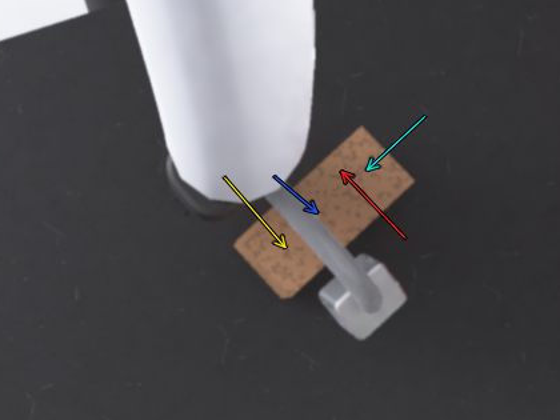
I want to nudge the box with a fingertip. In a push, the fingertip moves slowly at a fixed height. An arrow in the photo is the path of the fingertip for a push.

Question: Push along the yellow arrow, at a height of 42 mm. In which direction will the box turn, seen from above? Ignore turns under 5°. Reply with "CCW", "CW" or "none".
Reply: CCW
